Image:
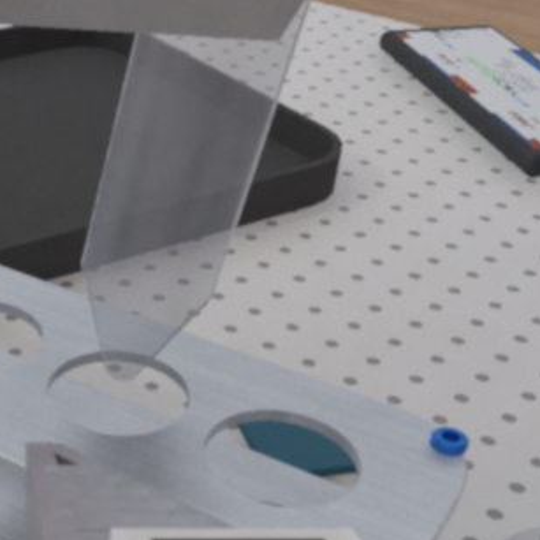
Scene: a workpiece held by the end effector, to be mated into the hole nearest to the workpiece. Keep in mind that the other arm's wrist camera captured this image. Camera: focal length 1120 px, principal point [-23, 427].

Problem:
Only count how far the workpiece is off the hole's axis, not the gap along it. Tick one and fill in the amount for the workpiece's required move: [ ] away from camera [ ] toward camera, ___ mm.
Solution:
Toward camera, 5.2 mm
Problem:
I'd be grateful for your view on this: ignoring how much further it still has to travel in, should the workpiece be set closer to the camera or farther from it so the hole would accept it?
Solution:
closer
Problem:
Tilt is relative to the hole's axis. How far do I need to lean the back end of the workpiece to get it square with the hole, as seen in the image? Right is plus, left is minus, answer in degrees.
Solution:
-9°
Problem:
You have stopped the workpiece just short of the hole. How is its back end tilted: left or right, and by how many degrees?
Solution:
Right, 9°
